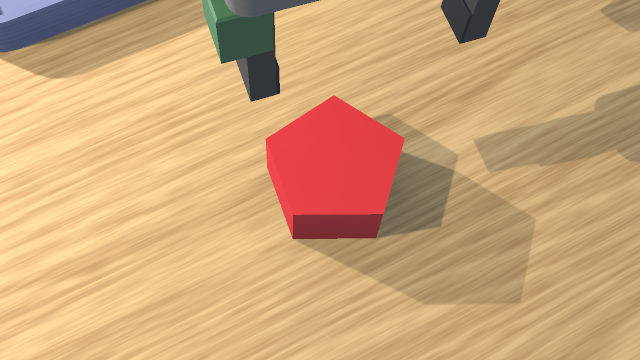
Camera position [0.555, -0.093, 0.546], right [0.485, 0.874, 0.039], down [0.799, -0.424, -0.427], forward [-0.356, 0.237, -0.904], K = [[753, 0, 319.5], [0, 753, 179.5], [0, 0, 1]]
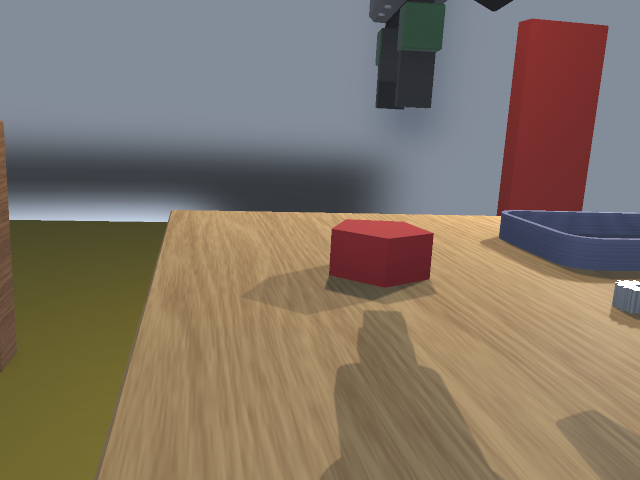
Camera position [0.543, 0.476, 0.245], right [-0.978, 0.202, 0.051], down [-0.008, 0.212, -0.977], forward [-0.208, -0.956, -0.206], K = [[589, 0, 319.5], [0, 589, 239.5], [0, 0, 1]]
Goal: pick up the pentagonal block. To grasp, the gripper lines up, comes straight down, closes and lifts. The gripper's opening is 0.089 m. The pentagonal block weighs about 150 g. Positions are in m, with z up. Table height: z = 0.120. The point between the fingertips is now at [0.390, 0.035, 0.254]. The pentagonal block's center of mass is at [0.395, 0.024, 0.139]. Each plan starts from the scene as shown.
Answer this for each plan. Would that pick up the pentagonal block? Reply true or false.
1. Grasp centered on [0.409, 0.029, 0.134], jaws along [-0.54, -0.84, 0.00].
false
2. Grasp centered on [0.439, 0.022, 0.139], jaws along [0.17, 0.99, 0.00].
false
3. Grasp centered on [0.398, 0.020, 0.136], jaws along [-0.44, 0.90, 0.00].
true
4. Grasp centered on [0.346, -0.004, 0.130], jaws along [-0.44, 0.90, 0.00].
false
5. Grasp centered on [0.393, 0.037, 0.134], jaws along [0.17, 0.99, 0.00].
false
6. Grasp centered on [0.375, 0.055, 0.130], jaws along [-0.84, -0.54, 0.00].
true
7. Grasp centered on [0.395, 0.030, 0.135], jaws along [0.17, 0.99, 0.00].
true
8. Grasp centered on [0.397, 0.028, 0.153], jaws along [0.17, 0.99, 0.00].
true
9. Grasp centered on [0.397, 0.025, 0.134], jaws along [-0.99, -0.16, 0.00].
true
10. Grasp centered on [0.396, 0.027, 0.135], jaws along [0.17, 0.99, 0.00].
true
